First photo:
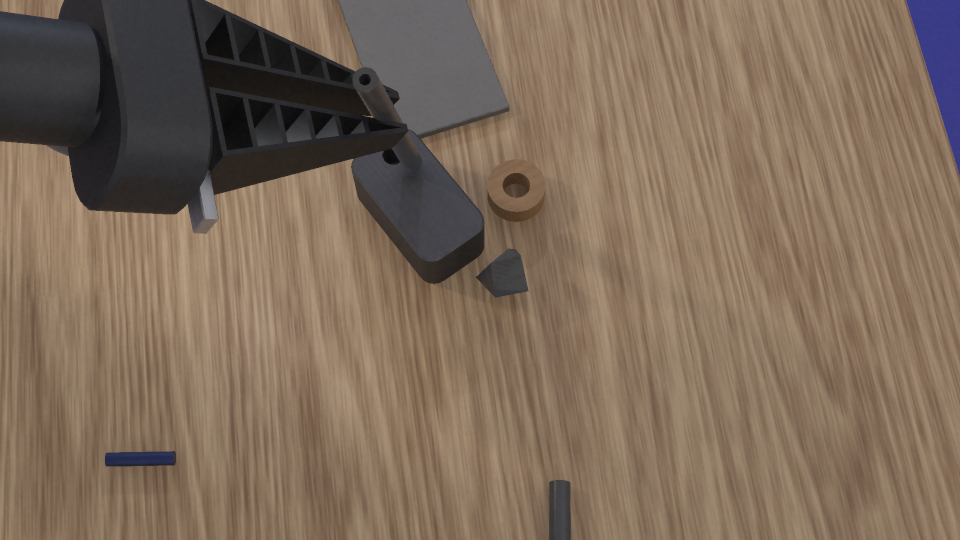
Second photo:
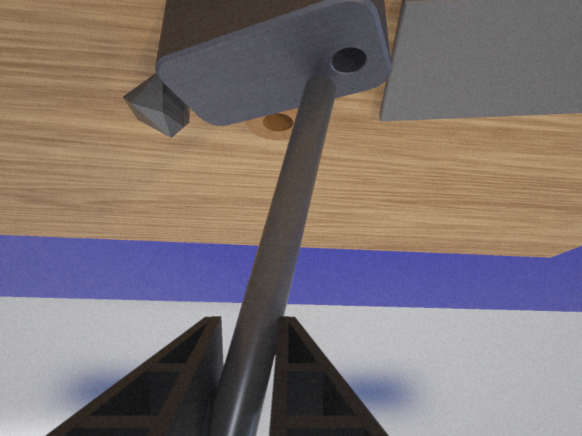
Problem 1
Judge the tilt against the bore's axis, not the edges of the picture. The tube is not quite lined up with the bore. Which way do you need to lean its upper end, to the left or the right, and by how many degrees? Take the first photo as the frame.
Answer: To the right, 6.0°

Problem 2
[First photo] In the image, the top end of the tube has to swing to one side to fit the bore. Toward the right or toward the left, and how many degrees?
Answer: Toward the right, 6.0°

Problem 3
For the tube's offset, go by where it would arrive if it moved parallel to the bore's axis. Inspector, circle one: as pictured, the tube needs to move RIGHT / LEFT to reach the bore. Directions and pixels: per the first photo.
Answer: Left

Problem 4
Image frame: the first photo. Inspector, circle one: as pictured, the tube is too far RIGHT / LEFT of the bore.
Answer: Right

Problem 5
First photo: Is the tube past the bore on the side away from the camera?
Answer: No

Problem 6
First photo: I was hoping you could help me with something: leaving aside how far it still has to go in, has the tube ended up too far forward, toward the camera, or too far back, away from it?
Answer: forward

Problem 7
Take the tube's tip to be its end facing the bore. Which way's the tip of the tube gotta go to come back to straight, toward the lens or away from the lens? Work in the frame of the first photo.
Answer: Toward
